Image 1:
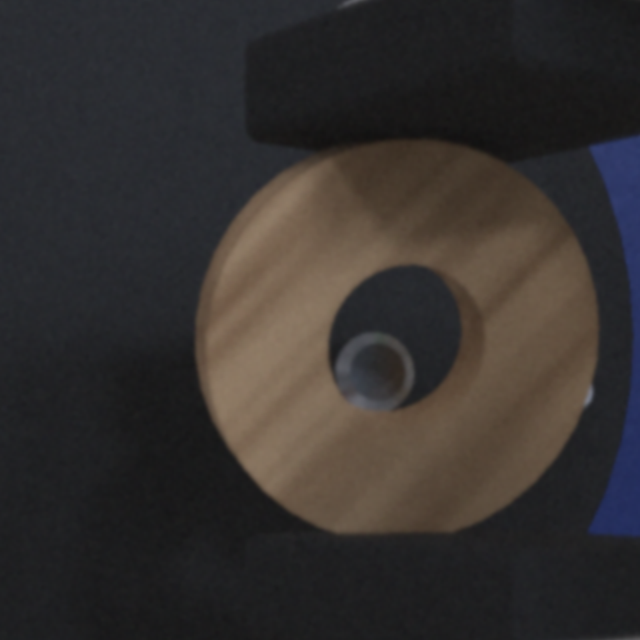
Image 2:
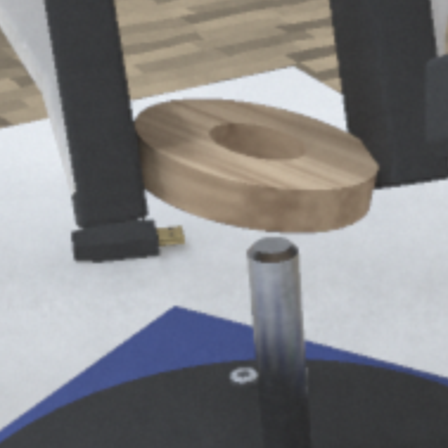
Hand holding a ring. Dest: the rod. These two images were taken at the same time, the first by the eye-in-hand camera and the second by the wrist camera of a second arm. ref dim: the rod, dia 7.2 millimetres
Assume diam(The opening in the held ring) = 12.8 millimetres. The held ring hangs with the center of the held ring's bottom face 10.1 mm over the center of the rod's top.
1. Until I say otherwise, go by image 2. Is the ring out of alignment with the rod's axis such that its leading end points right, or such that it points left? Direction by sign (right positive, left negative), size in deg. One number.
-13

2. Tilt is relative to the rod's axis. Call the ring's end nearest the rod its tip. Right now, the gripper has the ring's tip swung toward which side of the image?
Left

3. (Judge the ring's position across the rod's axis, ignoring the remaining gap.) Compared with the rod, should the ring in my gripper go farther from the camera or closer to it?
It should go farther from the camera.

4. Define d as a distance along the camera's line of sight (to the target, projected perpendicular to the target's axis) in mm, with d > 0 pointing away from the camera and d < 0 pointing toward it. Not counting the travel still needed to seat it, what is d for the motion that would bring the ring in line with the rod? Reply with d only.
2

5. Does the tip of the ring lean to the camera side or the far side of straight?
It leans to the camera side, by 2°.

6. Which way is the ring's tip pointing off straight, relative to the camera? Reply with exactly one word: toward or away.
toward

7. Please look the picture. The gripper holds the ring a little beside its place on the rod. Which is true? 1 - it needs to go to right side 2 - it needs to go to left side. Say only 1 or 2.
1

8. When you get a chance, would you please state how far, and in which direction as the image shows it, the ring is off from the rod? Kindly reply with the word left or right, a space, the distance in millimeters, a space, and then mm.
left 2 mm
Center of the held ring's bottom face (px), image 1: (387, 334)
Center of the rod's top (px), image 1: (377, 372)
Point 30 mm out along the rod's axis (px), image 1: (492, 348)
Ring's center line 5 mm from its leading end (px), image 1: (403, 344)
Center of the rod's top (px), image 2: (272, 244)
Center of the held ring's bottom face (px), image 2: (251, 184)
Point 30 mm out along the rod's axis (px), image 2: (256, 28)
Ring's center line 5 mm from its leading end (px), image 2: (257, 148)
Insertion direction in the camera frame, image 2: [0.00, 0.84, 0.54]
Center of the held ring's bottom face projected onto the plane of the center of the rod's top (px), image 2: (257, 253)
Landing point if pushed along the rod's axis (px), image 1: (356, 343)

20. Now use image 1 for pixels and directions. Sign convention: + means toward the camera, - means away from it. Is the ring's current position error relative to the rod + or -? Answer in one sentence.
The error is +.

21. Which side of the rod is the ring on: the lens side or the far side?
the lens side

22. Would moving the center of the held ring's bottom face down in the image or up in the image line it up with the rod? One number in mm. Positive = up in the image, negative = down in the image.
-3

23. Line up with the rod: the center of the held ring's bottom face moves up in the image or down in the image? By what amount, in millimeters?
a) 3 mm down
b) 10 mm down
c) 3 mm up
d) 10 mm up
a
